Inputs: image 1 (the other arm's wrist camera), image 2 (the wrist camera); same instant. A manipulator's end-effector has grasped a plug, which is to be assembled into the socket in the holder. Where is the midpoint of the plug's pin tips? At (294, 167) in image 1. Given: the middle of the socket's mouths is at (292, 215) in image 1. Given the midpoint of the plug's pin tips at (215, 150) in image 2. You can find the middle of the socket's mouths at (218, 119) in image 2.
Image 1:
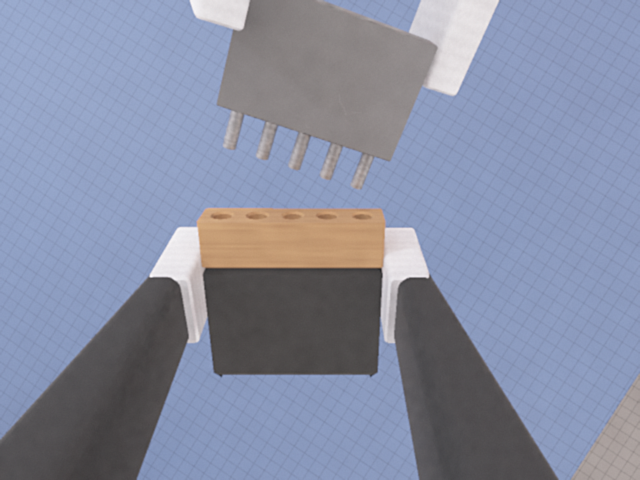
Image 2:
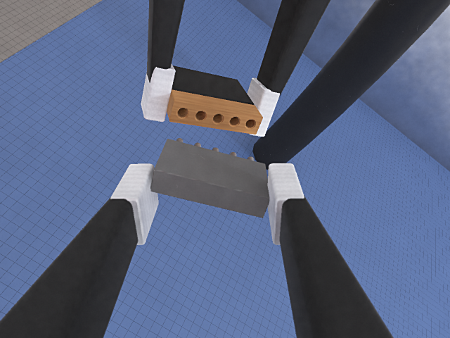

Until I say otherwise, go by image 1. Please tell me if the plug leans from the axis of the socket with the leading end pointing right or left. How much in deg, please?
18° left
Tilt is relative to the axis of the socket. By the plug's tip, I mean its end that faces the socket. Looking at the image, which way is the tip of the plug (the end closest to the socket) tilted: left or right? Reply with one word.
left
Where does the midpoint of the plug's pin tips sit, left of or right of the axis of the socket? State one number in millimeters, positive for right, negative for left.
0.7
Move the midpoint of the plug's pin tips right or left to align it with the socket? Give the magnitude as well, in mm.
0.7 mm left
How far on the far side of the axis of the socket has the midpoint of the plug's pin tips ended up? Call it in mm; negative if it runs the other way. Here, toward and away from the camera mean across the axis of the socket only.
11.1
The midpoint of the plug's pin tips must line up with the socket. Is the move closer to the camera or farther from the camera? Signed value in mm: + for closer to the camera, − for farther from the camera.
11.1
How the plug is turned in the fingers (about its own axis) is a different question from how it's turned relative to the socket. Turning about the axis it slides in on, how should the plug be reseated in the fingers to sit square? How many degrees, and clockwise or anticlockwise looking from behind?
16 degrees anticlockwise
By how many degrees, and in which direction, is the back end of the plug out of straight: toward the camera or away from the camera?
7°, toward the camera
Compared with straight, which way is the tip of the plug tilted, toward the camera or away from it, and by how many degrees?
Away from the camera, 7°
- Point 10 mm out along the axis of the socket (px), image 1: (291, 172)
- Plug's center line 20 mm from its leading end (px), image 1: (319, 86)
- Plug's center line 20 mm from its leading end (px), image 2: (213, 172)
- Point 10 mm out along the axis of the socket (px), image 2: (223, 131)
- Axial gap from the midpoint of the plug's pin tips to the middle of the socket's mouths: 8.3 mm
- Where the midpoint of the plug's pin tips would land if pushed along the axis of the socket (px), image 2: (211, 140)
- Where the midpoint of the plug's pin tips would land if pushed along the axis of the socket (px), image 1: (294, 199)
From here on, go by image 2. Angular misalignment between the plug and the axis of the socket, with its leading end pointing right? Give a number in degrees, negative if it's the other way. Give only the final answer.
11
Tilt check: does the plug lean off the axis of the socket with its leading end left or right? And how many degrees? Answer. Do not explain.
11° right
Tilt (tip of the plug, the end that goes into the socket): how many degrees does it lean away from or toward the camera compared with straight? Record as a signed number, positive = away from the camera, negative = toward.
16°
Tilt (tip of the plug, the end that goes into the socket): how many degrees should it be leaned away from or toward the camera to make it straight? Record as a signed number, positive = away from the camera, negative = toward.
-16°
